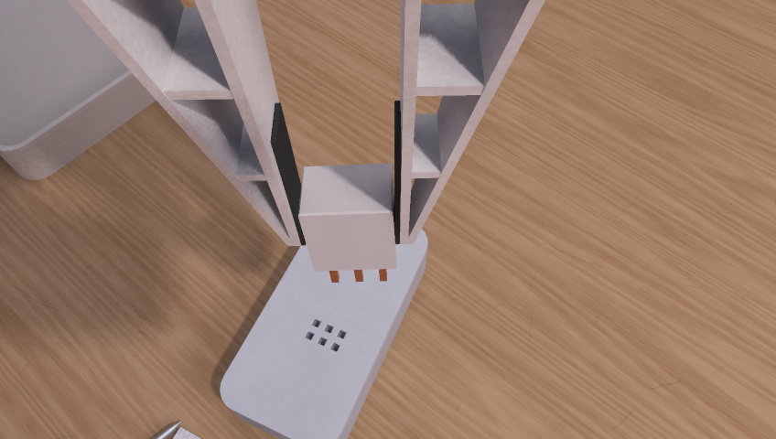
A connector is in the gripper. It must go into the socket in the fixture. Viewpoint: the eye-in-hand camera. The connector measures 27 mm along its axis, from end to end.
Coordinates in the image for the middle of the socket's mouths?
(325, 334)
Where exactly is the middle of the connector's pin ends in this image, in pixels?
(359, 268)
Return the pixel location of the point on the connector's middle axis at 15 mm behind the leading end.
(353, 228)
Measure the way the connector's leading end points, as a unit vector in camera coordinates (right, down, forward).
[0.05, 0.58, 0.81]
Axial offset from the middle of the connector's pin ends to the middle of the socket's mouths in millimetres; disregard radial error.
84.5 mm
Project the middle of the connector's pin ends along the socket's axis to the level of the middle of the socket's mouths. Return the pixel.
(372, 375)
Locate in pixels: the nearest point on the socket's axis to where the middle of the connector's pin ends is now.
(286, 210)
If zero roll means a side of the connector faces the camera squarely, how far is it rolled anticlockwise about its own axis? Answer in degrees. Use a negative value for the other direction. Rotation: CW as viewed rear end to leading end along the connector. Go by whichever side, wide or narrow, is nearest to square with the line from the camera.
-9
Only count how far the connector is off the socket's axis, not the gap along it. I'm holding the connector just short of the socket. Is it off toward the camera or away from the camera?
It's off toward the camera.
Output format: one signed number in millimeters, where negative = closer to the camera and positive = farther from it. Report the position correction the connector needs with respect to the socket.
18.3
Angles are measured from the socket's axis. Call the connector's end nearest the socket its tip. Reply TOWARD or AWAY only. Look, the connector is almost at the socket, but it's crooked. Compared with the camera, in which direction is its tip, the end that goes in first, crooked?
TOWARD
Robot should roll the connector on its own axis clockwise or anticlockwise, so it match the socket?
clockwise
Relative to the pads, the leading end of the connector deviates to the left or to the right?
right
